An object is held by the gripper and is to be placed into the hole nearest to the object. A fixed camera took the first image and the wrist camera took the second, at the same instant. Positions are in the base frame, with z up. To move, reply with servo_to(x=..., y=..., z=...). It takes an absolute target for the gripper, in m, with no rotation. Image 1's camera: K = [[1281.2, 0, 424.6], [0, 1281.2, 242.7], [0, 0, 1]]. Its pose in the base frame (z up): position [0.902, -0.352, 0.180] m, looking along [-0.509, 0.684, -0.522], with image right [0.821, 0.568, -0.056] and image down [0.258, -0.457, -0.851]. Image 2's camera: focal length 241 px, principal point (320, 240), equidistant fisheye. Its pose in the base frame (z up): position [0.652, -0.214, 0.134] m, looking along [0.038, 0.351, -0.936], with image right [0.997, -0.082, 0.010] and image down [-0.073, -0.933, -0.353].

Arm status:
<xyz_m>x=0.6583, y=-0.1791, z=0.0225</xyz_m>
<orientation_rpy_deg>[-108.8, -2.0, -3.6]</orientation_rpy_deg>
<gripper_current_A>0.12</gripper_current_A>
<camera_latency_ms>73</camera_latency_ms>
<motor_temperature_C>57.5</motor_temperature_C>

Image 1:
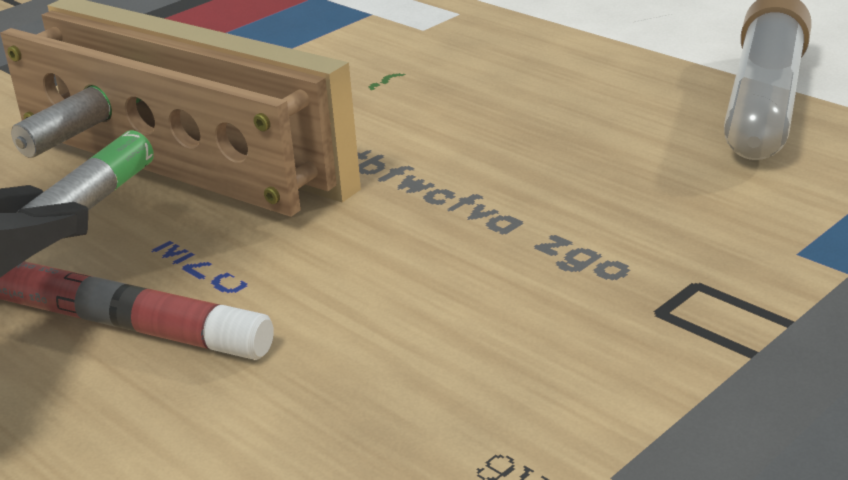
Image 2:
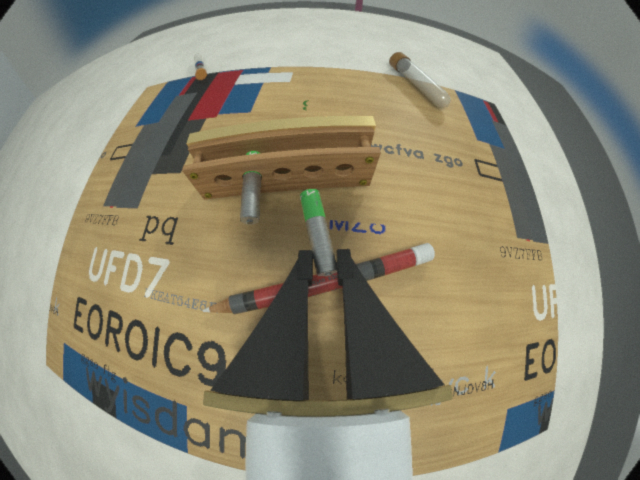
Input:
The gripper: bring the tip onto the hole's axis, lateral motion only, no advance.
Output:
servo_to(x=0.6614, y=-0.1791, z=0.0223)
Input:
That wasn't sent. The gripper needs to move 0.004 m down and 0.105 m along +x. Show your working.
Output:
Now at x=0.6583, y=-0.1791, z=0.0225
Move by x=0.1050, y=0.0000, z=-0.0040
x: 0.6583 + 0.1050 = 0.7633
y: -0.1791 + 0.0000 = -0.1791
z: 0.0225 - 0.0040 = 0.0185
Final answer: servo_to(x=0.7633, y=-0.1791, z=0.0185)
